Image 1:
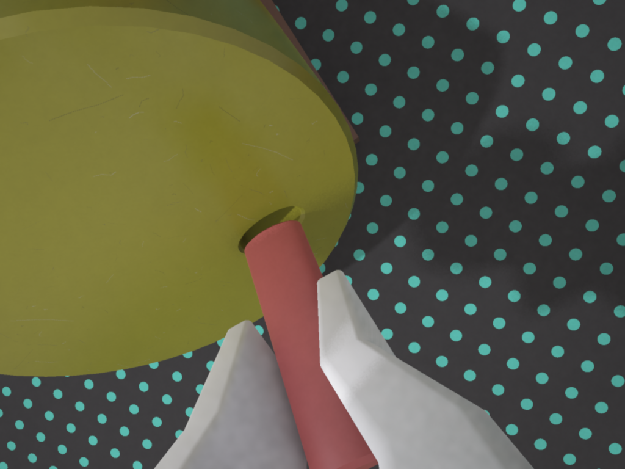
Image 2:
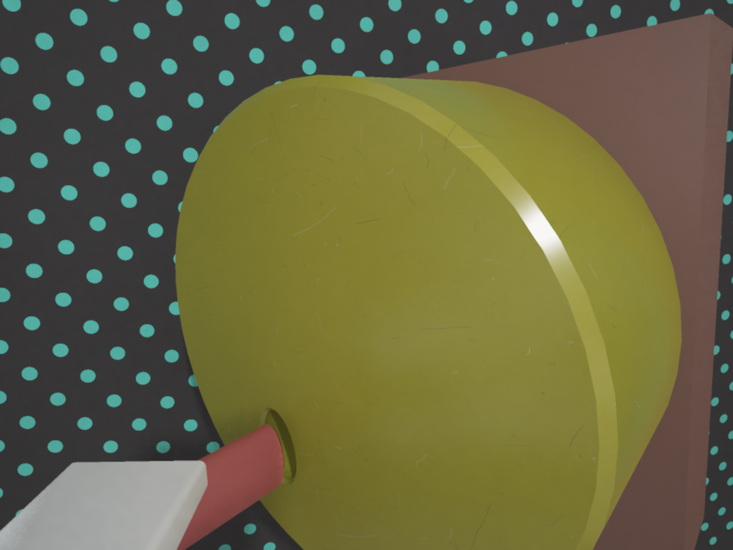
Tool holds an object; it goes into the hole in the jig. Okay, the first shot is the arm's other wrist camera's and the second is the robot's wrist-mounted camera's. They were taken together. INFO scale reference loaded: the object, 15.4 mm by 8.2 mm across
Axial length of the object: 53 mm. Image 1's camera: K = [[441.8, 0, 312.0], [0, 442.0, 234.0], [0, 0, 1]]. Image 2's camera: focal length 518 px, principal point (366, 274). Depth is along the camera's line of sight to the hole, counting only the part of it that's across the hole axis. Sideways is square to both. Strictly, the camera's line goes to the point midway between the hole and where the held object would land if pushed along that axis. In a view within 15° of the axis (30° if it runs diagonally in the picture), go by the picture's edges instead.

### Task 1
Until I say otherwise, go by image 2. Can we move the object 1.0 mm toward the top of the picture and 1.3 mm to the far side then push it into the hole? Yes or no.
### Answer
No. Tilt the object's rear end 4° to the far side, pivoting on its leading end. Twist it 4° counterclockwise, as seen from its rear end. Then make that move, and slide it straight in.
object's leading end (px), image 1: (271, 235)
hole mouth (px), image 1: (271, 230)
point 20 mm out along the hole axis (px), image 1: (301, 296)
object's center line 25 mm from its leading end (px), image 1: (303, 325)
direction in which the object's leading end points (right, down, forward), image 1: [-0.32, -0.75, 0.58]
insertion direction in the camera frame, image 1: [-0.38, -0.73, 0.57]
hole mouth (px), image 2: (277, 446)
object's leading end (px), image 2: (274, 454)
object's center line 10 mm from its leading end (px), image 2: (237, 476)
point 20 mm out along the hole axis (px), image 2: (199, 496)
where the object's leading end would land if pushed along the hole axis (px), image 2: (282, 449)
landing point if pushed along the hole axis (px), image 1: (268, 228)
